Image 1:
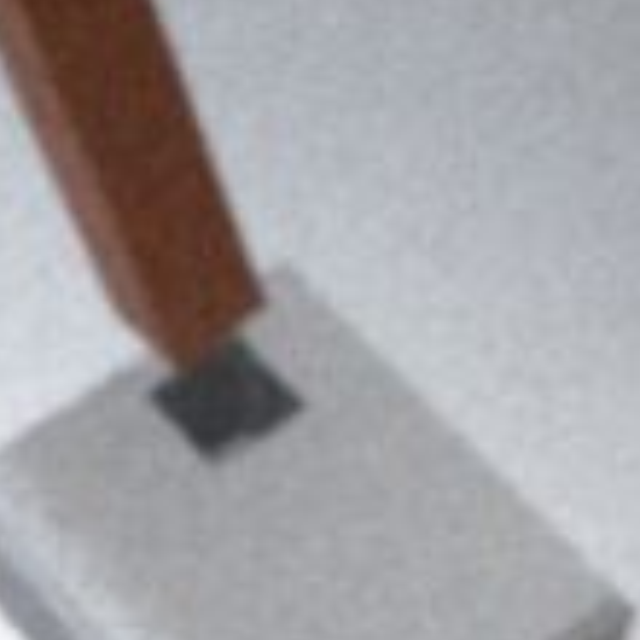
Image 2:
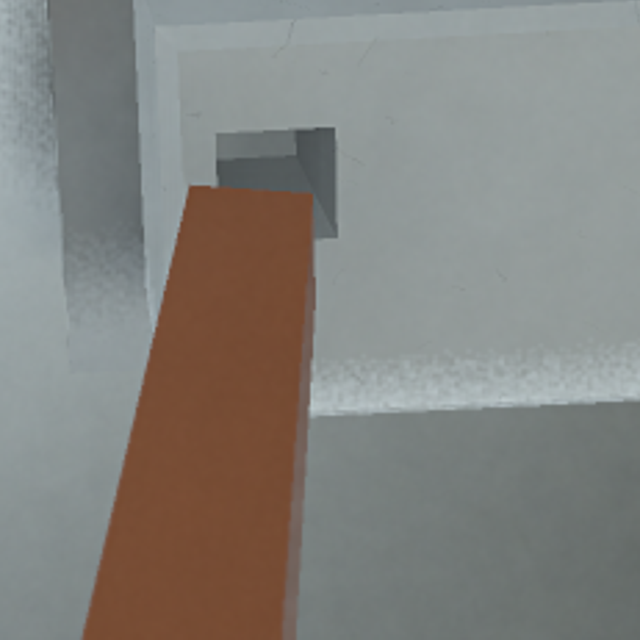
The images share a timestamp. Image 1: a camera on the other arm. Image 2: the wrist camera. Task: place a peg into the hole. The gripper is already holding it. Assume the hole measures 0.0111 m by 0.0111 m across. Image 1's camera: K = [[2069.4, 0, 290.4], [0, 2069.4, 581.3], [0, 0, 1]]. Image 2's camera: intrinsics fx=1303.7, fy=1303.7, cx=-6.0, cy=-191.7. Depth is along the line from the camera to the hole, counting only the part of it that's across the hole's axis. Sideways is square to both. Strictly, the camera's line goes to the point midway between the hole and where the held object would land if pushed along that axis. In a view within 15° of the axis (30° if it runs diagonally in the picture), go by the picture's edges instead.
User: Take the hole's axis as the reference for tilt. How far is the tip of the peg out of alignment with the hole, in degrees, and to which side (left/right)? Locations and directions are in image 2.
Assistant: 16 degrees, right

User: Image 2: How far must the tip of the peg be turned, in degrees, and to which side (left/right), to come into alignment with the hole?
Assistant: 16 degrees, left

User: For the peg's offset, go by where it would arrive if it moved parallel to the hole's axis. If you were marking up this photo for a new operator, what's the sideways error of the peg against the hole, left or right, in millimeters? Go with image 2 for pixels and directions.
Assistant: Left, 3.9 mm
